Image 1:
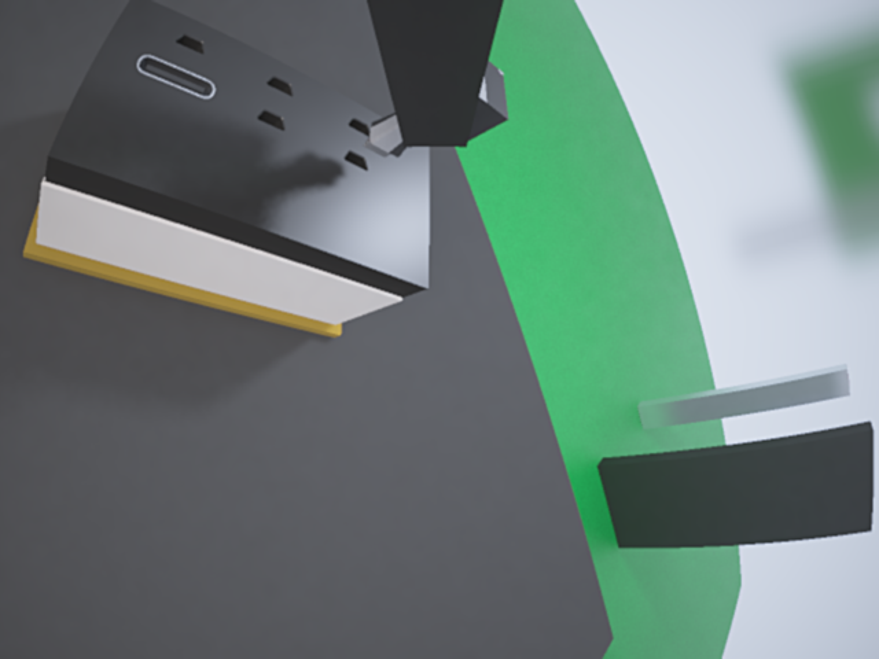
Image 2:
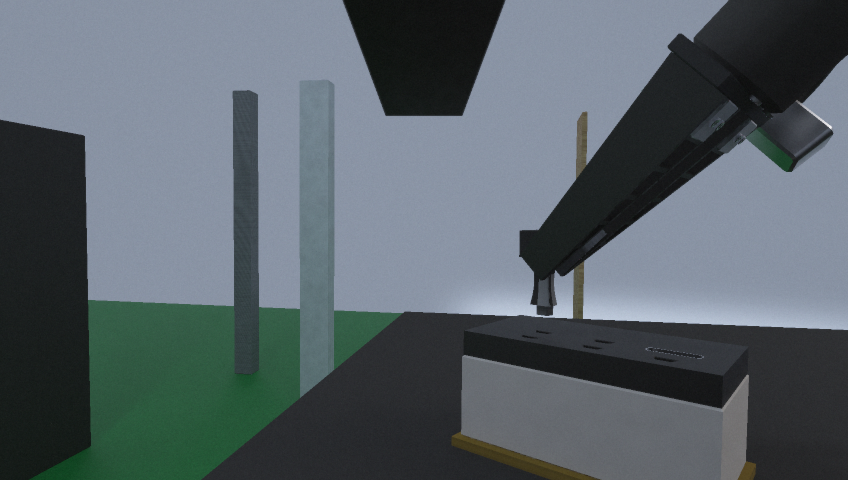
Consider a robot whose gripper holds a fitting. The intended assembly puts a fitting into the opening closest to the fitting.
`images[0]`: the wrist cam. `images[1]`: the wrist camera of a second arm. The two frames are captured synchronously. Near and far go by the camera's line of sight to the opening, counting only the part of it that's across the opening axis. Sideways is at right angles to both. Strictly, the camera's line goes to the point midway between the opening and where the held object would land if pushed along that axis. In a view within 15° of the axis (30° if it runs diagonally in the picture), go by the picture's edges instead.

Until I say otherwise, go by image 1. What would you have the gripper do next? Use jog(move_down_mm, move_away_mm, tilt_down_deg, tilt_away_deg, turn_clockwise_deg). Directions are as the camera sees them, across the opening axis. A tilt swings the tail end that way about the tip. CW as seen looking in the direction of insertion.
jog(0.0, 0.0, 0, 0, 0)
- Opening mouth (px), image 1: [356, 159]
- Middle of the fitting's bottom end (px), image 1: [374, 147]
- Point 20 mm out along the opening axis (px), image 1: [398, 130]
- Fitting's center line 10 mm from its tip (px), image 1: [396, 132]
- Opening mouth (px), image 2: [543, 332]
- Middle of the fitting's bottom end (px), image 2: [543, 314]
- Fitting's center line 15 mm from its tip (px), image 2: [544, 285]
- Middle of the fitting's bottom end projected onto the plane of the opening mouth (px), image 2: [543, 332]
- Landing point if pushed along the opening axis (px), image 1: [356, 159]
